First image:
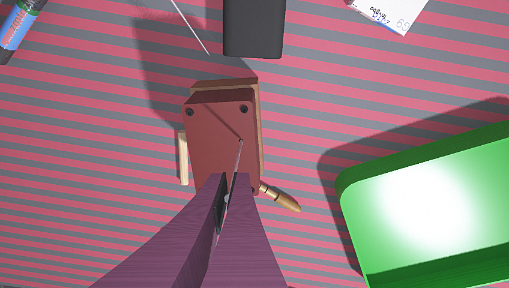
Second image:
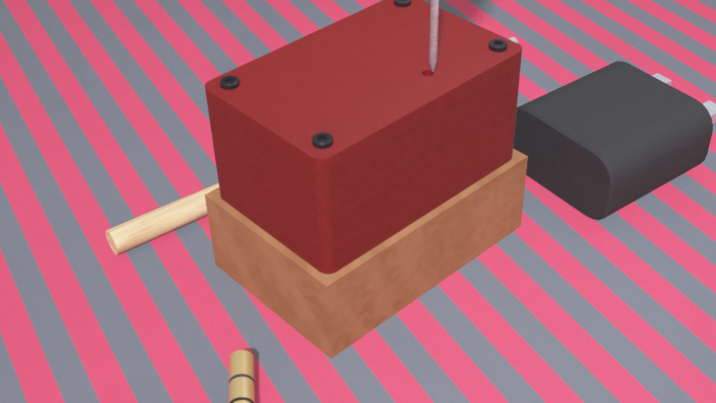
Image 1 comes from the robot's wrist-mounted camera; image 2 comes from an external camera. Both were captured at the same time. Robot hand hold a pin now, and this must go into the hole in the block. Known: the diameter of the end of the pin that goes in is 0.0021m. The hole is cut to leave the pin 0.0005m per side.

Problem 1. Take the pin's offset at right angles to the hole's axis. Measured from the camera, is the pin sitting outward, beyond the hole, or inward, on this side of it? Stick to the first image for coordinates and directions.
Inward

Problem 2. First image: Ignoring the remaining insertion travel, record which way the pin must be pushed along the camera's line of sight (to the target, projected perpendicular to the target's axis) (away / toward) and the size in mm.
Away, 1.4 mm
